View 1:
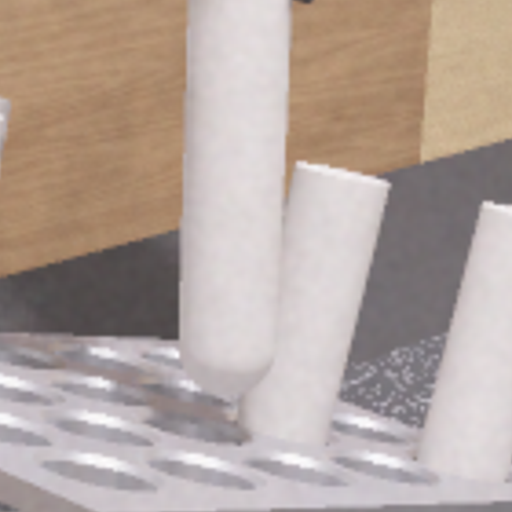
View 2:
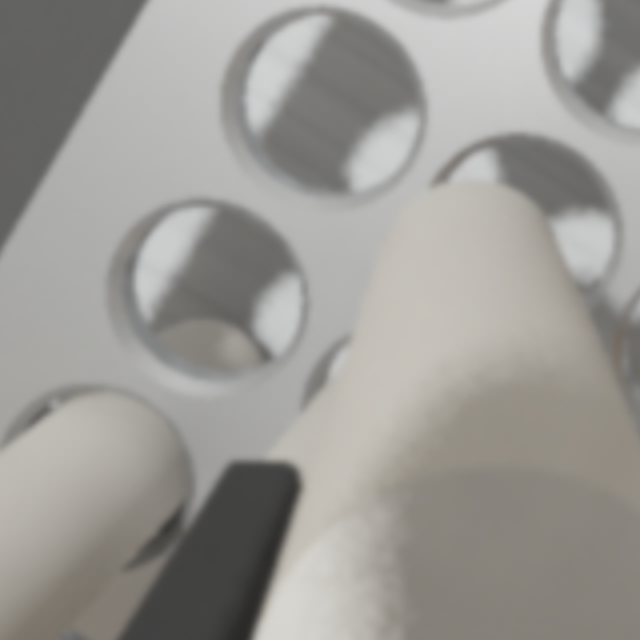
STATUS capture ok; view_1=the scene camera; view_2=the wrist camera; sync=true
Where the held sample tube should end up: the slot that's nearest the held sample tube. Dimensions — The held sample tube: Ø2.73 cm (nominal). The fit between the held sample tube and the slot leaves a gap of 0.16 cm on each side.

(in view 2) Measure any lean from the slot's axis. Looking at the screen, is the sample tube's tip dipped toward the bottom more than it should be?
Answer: Yes
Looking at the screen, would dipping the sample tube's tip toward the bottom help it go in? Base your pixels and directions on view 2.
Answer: No
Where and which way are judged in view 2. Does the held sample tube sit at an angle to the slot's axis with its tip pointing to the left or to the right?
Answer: left
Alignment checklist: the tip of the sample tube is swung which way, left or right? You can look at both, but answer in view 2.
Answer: left
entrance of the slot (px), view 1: (194, 427)
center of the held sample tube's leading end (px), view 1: (225, 394)
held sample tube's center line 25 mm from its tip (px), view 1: (229, 303)
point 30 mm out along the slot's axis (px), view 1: (218, 322)
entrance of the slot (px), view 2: (520, 234)
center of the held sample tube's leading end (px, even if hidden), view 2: (470, 253)
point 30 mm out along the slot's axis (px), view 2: (491, 283)
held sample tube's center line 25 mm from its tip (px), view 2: (471, 287)
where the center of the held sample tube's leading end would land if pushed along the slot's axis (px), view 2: (482, 237)
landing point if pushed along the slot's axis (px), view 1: (216, 432)
